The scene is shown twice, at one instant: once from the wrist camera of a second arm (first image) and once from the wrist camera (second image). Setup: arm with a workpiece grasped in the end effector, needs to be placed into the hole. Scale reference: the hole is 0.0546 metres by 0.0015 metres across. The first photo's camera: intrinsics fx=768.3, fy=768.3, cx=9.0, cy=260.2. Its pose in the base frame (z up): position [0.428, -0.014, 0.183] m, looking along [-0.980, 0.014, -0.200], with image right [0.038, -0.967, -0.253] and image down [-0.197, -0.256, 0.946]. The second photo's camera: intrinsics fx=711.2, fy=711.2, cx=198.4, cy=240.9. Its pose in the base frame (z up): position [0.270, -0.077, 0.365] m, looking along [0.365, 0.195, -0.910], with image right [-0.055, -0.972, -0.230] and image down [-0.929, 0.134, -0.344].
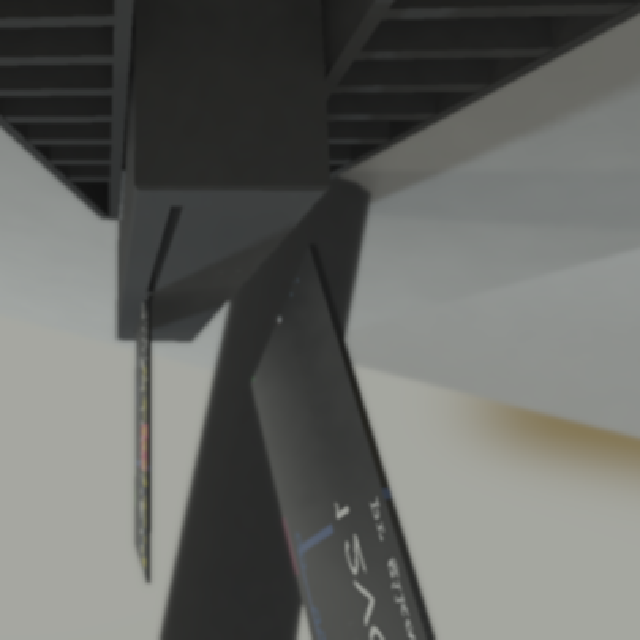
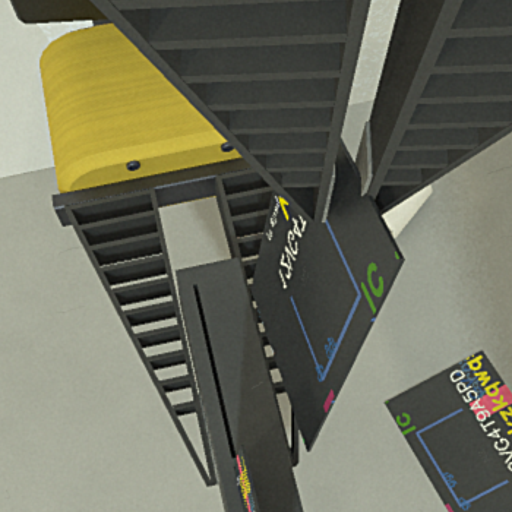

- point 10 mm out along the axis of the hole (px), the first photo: (160, 323)
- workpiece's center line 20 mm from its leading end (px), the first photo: (310, 455)
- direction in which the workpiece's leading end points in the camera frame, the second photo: [-0.07, 0.62, 0.78]
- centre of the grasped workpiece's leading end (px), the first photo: (276, 326)
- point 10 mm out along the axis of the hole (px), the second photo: (213, 359)

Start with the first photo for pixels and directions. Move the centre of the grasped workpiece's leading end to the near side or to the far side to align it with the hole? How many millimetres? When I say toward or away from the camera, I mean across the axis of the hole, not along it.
8 mm to the near side
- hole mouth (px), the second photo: (213, 367)
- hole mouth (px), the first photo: (160, 258)

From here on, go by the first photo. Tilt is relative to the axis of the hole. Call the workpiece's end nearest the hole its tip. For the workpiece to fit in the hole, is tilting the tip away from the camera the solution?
No

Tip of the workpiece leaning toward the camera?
No

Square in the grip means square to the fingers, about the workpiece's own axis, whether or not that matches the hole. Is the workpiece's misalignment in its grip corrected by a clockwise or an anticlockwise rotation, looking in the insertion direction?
Clockwise

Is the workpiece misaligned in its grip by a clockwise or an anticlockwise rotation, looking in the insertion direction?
Anticlockwise
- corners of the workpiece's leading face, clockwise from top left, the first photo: (306, 249), (313, 248), (256, 379), (251, 380)

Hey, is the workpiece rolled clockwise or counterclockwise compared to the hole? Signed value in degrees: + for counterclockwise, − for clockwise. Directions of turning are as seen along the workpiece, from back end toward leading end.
1
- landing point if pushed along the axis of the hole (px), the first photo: (274, 268)
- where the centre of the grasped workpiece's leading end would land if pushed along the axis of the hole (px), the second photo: (275, 371)
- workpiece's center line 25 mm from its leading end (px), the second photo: (293, 318)
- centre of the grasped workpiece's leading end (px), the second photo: (278, 364)

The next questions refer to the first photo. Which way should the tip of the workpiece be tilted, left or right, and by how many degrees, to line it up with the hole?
Right, 10 degrees

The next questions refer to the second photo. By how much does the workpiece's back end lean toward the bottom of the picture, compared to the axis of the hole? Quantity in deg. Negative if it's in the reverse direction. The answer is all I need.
-16

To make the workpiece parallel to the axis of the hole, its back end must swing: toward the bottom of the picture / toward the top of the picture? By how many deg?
16° down
